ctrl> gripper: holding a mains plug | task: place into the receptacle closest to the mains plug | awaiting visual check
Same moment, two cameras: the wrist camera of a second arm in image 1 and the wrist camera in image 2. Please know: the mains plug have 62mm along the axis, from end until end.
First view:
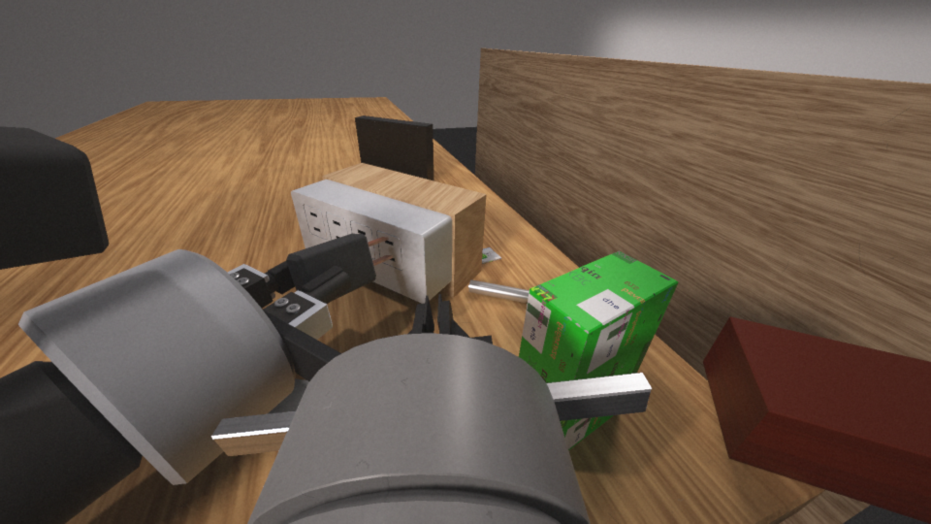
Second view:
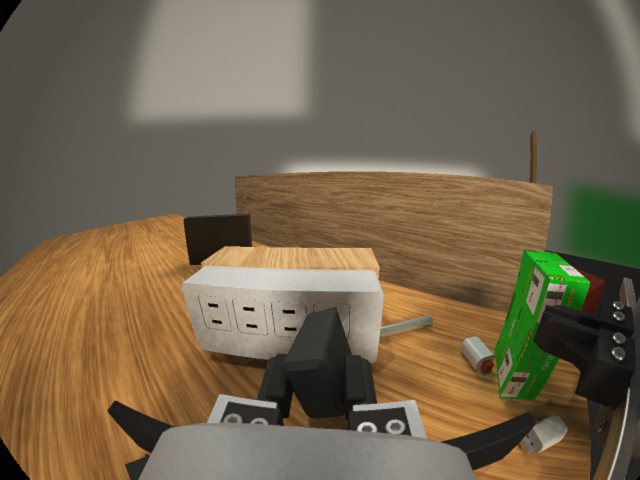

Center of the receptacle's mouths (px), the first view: (389, 250)

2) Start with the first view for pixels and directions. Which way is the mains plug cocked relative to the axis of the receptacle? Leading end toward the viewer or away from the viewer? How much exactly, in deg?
1.0° toward
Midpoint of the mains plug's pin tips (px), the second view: (334, 318)
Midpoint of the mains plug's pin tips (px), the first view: (387, 247)
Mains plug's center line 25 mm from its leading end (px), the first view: (356, 259)
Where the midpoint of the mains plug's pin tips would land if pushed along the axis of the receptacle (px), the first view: (391, 245)

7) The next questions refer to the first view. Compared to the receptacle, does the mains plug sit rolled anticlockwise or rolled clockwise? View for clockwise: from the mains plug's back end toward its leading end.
Anticlockwise

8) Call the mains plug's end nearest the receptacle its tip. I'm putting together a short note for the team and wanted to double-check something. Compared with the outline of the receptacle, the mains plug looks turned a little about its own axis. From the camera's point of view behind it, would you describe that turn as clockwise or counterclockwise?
Counterclockwise

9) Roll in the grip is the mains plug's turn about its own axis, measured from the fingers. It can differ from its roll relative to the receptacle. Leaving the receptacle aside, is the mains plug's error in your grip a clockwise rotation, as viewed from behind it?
No

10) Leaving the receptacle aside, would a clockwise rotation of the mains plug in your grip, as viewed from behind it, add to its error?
No
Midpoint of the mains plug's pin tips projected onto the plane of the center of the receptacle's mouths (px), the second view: (334, 315)
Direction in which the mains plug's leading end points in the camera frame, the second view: [0.12, -0.14, 0.98]

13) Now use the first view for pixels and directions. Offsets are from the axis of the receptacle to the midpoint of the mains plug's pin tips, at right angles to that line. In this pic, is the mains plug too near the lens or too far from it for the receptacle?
Too near

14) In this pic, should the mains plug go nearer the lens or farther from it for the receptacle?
Farther
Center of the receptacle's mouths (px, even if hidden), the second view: (331, 322)
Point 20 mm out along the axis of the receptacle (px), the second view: (330, 343)

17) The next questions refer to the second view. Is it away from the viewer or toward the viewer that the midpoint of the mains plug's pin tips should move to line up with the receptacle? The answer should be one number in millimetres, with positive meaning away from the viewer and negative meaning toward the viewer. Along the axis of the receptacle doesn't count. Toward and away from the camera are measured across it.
+4.9

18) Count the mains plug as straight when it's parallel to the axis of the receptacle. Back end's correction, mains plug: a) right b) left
a

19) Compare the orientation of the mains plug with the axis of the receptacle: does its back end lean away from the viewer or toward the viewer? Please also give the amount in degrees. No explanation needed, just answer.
5.2° toward

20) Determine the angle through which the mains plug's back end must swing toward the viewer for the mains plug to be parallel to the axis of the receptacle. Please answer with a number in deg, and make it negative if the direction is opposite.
-5.2
